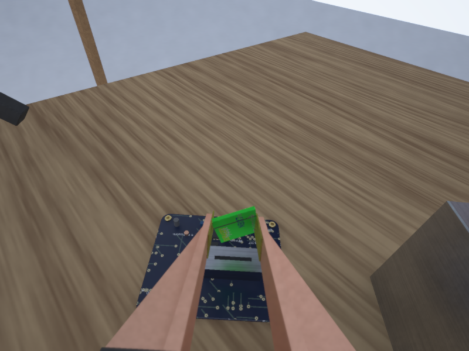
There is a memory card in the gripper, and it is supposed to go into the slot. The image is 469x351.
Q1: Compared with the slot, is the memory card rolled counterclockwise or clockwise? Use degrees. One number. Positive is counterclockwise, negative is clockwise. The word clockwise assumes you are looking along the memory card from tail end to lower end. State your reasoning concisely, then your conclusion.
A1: Across its lower end, its midline runs from (221, 241) to (257, 230)
Matched to the slot, that would run from (220, 236) to (258, 235)
So it's rolled about 17° counterclockwise
Final answer: 17
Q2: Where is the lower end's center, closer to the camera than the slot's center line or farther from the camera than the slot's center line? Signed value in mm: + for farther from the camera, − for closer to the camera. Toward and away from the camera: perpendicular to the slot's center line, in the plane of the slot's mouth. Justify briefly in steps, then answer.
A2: Lower end at (239, 235), slot at (233, 258)
Gap along the axis ≈ 18.8 mm
Pushed straight in, it lands at (237, 250)
Its miss has a component of 8.2 px farther from the camera
Scale that way ≈ 1.38 px/mm
Offset = 8.2 / 1.38 = 5.9 mm
Final answer: 5.9
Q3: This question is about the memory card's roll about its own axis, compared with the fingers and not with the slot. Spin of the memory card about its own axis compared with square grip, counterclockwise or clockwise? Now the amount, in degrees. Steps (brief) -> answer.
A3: Across its lower end, its midline runs from (221, 241) to (257, 230)
Square in the fingers, that would run from (220, 235) to (258, 235)
So it's rolled about 18° counterclockwise
Final answer: Counterclockwise, 18°
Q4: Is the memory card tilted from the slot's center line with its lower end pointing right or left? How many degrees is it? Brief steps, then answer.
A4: Lower end at (239, 235)
30 mm back along its center line: (233, 215)
If it were straight, that would be at (243, 205)
The difference has a component of 8.7 px left
At about 1.88 px/mm, that's 8.7 / 1.88 = 4.6 mm
Its tail end leans asin(4.6 / 30) = 9° that way, so its lower end points right
Final answer: Right, 9°
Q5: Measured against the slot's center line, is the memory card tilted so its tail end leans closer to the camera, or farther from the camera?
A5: Closer
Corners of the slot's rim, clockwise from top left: (214, 255), (251, 257), (251, 261), (214, 259)
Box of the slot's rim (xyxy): [214, 255, 251, 261]
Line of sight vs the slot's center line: 27°
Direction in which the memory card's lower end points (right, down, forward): [0.12, 0.55, 0.83]
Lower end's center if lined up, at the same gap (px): (234, 243)
